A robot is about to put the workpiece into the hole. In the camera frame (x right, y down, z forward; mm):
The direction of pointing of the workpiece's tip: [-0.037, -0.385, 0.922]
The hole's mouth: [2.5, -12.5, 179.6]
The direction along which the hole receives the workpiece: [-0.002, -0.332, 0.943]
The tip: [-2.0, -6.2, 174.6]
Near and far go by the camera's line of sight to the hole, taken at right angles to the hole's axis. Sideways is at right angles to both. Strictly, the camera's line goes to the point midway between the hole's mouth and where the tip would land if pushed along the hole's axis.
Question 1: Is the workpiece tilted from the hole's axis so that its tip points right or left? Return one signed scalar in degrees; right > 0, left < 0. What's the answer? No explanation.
-1.9
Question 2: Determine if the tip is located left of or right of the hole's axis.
left
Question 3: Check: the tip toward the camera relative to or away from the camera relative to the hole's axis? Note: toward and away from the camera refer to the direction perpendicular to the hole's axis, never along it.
away
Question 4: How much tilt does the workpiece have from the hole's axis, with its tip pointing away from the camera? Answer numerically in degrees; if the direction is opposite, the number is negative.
-3.3
